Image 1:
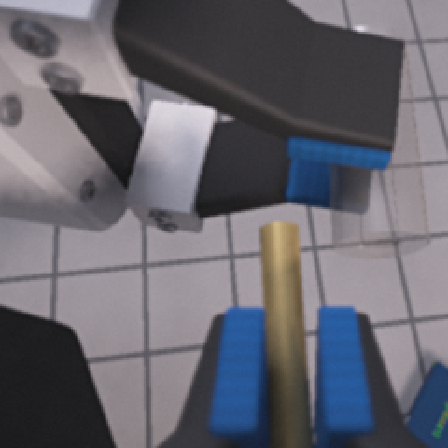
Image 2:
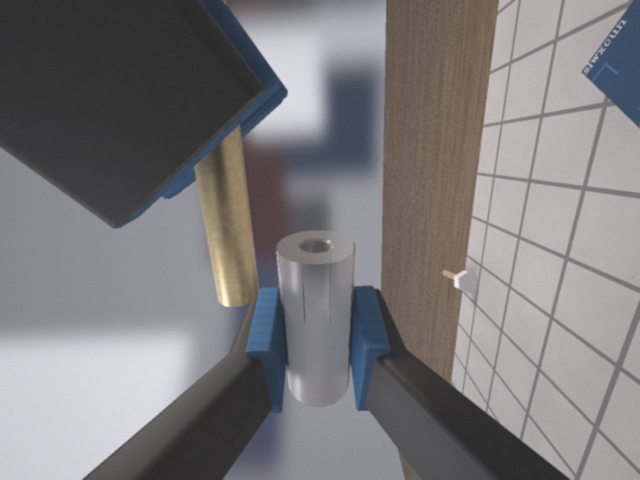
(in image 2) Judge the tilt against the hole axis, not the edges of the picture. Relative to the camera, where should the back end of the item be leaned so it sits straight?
Toward the camera
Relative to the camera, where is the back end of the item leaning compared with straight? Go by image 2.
Away from the camera
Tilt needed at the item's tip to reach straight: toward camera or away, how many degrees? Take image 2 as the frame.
Away, 2°
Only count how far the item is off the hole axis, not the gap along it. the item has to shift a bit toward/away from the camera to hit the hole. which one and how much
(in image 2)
away, 17.2 mm
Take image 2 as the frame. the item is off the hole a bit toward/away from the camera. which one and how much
toward, 17.2 mm
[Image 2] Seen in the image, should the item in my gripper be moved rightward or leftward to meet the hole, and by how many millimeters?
Rightward, 15.2 mm
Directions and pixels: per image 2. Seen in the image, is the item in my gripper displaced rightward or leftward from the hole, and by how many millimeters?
Leftward, 15.2 mm
